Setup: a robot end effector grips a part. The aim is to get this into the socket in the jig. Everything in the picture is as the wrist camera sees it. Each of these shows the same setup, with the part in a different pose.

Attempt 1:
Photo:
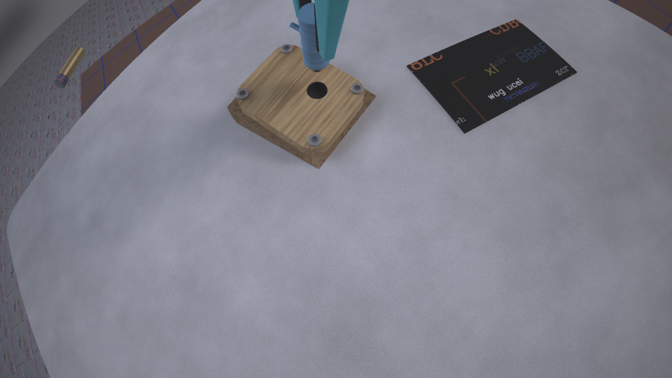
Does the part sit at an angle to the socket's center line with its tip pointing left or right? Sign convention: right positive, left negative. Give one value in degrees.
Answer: 0

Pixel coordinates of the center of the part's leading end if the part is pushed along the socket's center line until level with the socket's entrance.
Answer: (318, 82)

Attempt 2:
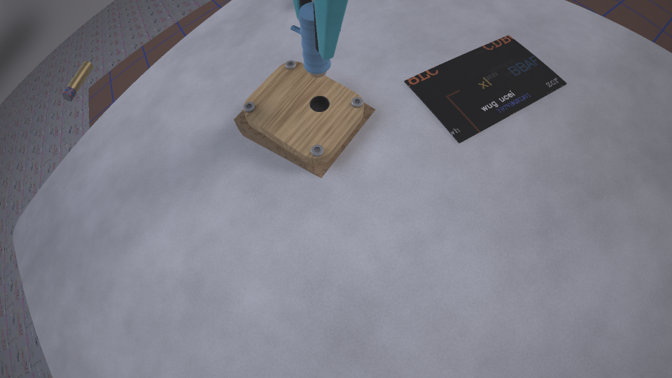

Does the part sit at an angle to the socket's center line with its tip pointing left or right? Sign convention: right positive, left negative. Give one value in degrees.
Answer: 0

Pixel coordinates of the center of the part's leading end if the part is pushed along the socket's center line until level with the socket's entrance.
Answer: (319, 103)
